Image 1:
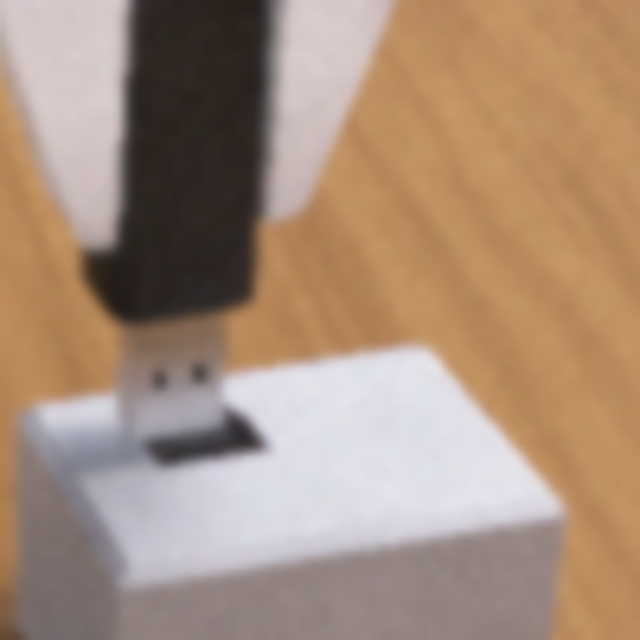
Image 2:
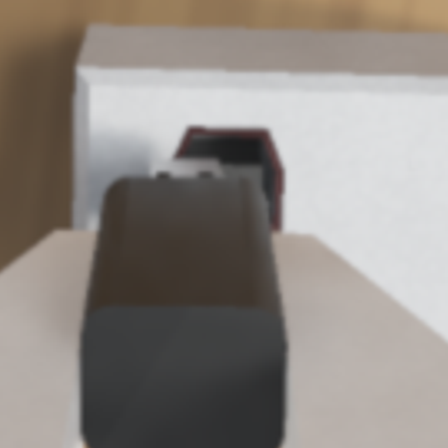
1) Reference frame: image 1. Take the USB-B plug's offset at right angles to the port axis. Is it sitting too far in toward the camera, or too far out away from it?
Too far in toward the camera
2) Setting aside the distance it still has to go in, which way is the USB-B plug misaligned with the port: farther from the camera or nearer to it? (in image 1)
Nearer
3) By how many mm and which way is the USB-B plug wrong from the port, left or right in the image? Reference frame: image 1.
3 mm left
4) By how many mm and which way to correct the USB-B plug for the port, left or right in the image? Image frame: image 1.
3 mm right
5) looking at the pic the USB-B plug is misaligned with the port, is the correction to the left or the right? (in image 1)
to the right
